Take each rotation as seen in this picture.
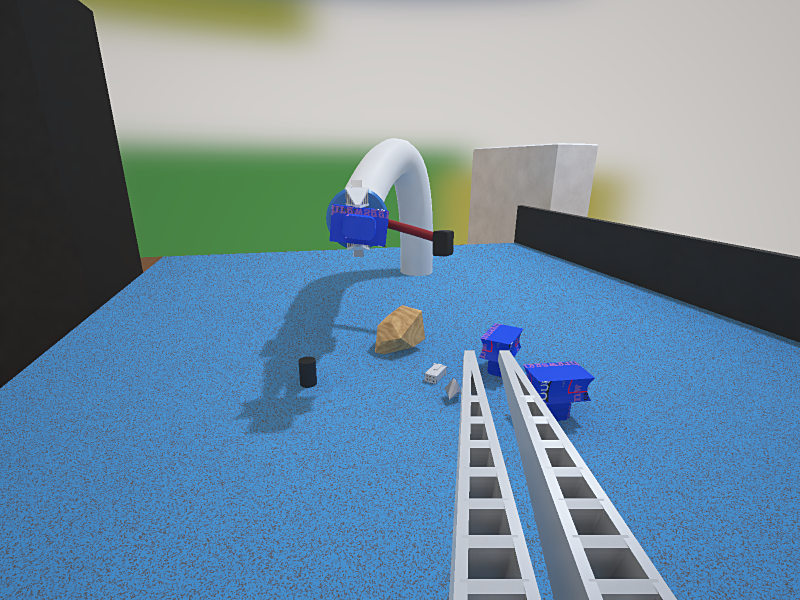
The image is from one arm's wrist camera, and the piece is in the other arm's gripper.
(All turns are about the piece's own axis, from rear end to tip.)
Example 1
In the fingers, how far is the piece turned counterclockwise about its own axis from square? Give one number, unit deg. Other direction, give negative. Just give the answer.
-6

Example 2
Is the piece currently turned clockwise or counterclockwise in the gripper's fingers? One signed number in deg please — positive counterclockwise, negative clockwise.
-6
